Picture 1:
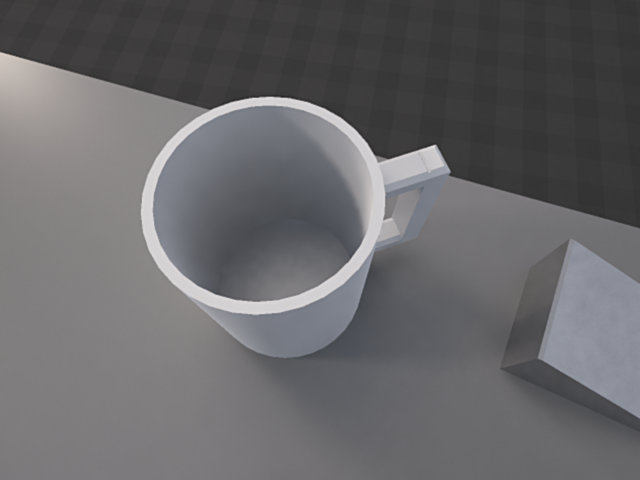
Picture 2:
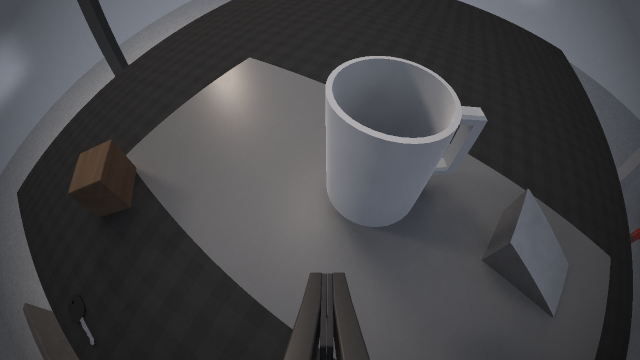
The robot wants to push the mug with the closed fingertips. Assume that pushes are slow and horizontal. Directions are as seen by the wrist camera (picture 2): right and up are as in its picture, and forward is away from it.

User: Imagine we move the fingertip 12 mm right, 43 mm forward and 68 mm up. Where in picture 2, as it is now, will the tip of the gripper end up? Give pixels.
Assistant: (344, 144)

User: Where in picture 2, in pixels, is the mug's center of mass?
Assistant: (389, 152)

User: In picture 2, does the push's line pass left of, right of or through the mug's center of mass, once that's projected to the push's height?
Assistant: Left of it

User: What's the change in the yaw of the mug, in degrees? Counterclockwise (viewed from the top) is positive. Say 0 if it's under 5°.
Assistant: -21
